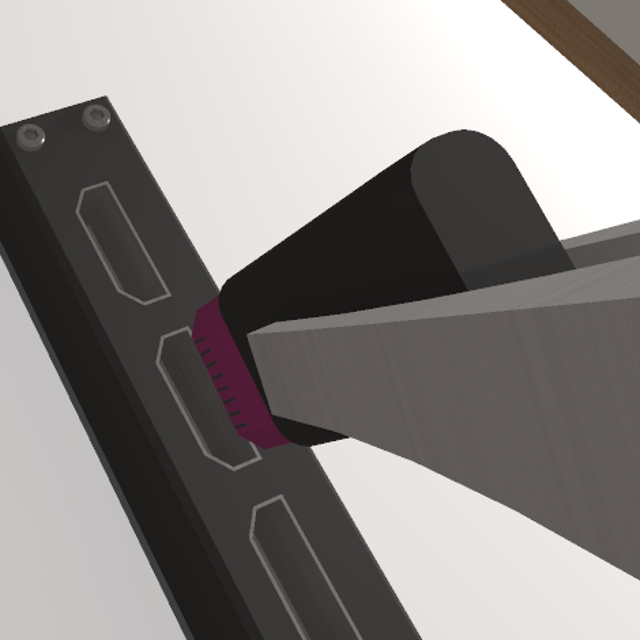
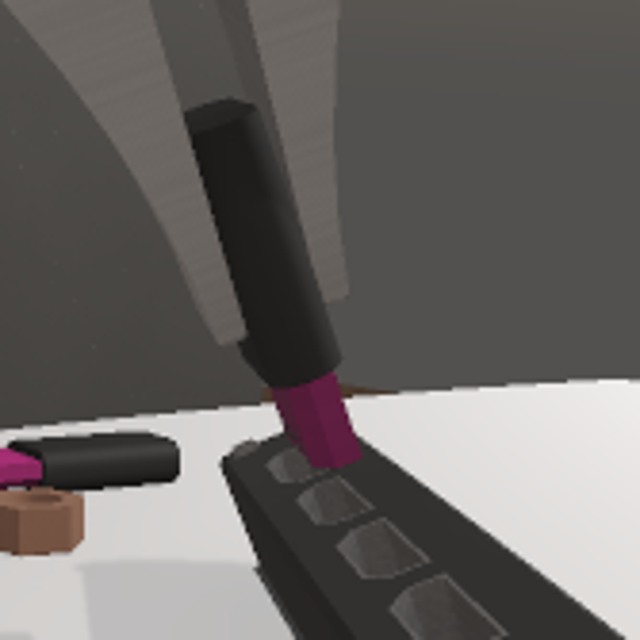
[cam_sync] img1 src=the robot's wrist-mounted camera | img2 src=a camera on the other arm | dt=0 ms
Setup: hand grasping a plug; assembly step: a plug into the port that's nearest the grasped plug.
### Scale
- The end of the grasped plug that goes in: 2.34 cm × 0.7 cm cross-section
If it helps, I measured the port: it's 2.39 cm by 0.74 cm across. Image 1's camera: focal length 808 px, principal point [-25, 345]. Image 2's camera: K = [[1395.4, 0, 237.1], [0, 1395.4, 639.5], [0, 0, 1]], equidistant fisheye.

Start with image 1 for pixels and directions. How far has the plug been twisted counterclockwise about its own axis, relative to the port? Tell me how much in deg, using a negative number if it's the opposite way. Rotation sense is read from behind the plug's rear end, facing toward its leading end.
+1
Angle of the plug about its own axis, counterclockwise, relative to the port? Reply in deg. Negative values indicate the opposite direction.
+1
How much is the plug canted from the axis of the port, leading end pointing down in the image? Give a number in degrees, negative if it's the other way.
-8
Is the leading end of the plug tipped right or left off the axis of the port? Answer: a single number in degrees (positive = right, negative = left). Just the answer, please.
-4
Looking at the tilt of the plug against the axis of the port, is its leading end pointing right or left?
Left
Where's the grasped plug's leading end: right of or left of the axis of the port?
Right
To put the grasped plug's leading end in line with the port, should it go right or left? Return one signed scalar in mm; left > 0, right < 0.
+1.6
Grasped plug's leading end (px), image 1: [232, 377]
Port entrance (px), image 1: [202, 399]
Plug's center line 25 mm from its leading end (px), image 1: [326, 335]
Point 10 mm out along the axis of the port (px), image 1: [224, 378]
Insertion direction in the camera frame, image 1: [-0.09, 0.39, 0.92]
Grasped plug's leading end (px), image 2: [319, 443]
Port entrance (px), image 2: [330, 501]
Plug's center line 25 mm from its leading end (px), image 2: [269, 296]
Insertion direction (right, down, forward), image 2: [0.36, 0.87, 0.33]
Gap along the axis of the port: 9.4 mm
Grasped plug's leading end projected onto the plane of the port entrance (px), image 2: [340, 498]
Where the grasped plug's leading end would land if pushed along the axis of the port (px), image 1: [210, 397]
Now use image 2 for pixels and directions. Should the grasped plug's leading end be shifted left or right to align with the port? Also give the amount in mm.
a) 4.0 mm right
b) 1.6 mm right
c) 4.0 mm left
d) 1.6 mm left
d
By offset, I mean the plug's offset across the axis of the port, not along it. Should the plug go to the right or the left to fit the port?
It should go to the left.
